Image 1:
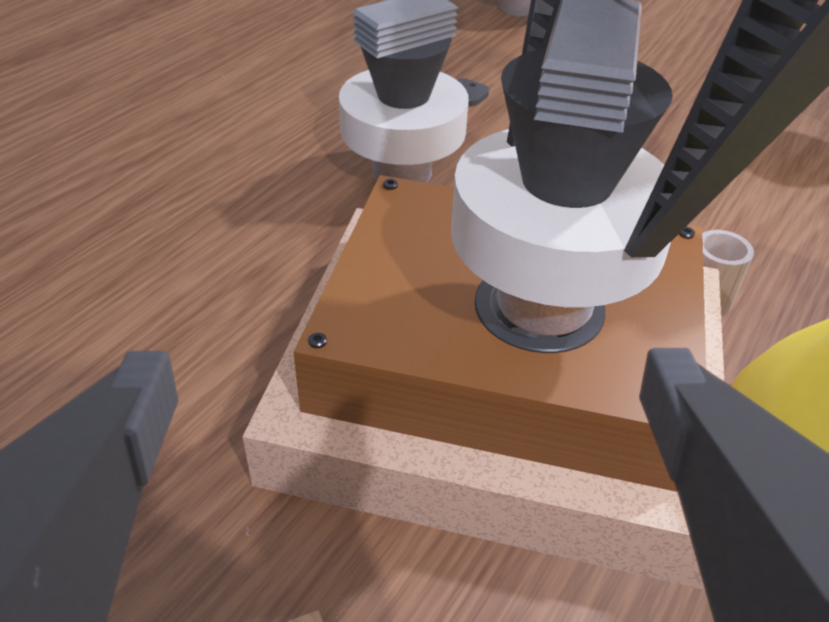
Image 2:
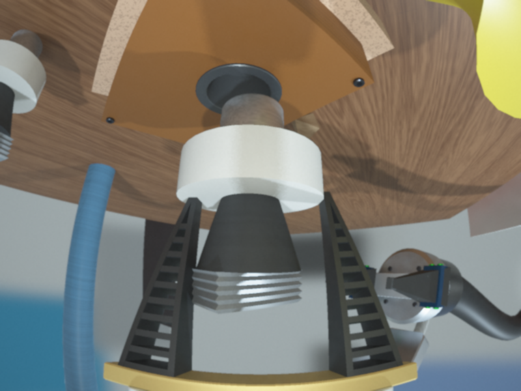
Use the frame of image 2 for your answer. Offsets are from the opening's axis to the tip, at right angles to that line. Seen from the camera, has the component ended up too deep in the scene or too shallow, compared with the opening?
Too deep
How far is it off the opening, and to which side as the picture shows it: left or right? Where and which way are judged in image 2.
6.7 mm to the right
